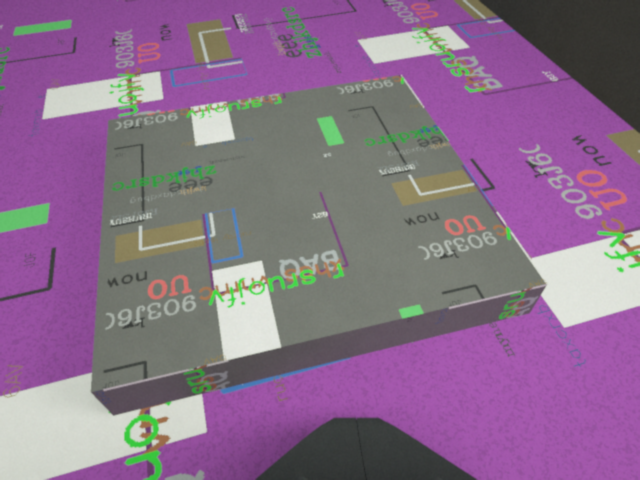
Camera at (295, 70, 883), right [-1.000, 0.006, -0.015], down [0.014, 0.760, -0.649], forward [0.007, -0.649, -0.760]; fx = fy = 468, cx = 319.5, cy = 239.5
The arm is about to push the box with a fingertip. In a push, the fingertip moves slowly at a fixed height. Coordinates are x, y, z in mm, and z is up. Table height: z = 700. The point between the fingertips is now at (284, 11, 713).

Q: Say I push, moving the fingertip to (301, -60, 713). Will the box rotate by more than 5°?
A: No
